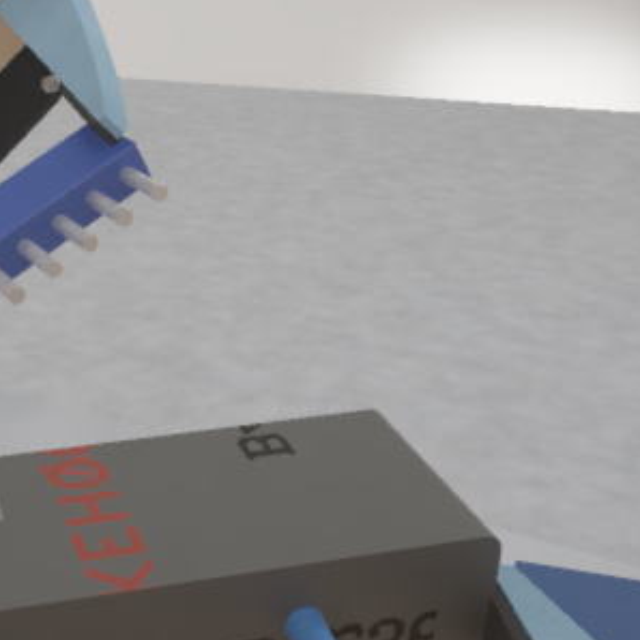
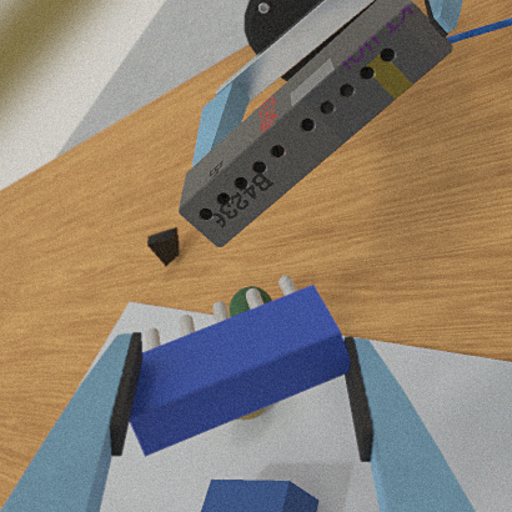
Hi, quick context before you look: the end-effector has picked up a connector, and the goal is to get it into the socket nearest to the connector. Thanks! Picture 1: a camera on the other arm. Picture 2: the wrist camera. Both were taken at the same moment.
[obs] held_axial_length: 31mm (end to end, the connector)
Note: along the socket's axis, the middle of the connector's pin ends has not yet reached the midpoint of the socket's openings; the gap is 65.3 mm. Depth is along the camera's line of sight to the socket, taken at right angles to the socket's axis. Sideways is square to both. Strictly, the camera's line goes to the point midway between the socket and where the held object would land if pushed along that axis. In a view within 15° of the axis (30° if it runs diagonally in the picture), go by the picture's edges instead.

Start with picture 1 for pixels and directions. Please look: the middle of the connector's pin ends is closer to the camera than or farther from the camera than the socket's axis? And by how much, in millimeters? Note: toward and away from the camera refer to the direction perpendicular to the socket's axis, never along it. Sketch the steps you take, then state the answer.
Picture 1: leading end at (90, 244), socket at (213, 479)
Picture 2: leading end at (219, 307), socket at (241, 183)
Let g be the gap along the axis, d the offset away from picture 1's camera, and s the offset to the right in picture 1
s ≈ 3.5 mm
In picture 1 it looks 44.6 mm out along the axis: 0.65 g - 0.76 d + 0.01 s = 44.6
In picture 2 it looks 27.8 mm out along the axis: 0.45 g + 0.86 d + 0.24 s = 27.8
Solving: g = 65.3 mm, d = -2.8 mm
Answer: closer, 2.8 mm

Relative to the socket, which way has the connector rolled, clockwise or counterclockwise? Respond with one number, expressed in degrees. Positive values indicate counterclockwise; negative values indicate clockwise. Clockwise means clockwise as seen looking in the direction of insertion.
-27

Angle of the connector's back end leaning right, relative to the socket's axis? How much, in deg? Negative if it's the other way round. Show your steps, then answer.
Leading end at (90, 244)
30 mm back along its center line: (20, 195)
If it were straight, that would be at (51, 185)
The difference has a component of 31.3 px left
At about 4.99 px/mm, that's 31.3 / 4.99 = 6.3 mm
Its back end leans asin(6.3 / 30) = 12° that way, so its leading end points right
Answer: -12

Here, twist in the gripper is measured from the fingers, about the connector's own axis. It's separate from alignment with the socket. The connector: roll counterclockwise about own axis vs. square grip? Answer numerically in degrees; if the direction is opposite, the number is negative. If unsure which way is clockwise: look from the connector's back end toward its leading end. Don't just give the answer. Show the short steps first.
Across its leading end, its midline runs from (10, 301) to (167, 188)
Square in the fingers, that would run from (29, 322) to (151, 166)
So it's rolled about 19° counterclockwise
Answer: 19

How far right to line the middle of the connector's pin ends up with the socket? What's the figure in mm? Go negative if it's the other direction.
-3.5

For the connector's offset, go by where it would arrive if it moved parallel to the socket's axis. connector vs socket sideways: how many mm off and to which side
3.5 mm, right
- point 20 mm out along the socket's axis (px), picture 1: (162, 397)
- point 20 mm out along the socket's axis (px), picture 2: (240, 215)
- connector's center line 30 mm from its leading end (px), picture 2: (242, 391)
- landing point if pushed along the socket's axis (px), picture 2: (228, 178)
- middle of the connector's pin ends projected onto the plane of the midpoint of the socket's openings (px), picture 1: (228, 449)
